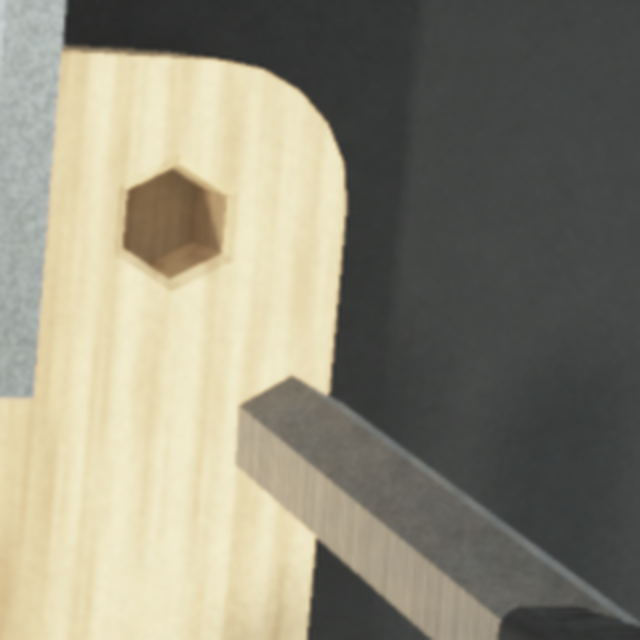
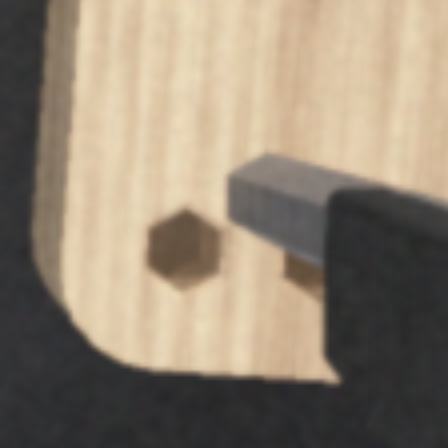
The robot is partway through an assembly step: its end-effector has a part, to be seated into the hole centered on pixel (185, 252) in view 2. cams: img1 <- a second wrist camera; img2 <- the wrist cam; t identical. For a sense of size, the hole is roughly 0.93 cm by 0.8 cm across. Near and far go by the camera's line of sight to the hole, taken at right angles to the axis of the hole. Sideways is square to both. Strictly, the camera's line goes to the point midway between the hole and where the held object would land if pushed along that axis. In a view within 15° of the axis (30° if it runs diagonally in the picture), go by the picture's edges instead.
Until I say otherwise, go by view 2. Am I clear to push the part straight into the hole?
No. Swing the part's back end 2° right and 5° down in the image, pivoting on its tip. Twist it 3° clockwise, as seen from its back end. Shift the part 0.0116 m down in the image. Then guide it straight in.
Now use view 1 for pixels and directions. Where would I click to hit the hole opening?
(177, 222)
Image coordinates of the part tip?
(286, 432)
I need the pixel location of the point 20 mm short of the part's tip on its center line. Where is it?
(385, 512)
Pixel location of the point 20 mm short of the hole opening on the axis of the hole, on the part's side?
(244, 248)
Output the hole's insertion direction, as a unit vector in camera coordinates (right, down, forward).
[-0.03, -0.12, 0.99]
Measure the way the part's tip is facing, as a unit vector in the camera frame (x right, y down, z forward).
[-0.06, -0.21, 0.98]
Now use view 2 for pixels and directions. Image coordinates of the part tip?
(265, 196)
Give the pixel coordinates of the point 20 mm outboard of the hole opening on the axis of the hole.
(232, 292)
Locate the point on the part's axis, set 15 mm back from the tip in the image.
(304, 210)
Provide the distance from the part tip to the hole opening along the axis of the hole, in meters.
0.0317
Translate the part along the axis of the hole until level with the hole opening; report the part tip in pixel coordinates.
(187, 144)
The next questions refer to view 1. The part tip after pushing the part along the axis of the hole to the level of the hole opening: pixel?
(174, 368)
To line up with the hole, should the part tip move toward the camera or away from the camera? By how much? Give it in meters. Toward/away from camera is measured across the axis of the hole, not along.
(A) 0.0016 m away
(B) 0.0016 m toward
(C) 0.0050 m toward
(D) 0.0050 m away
C
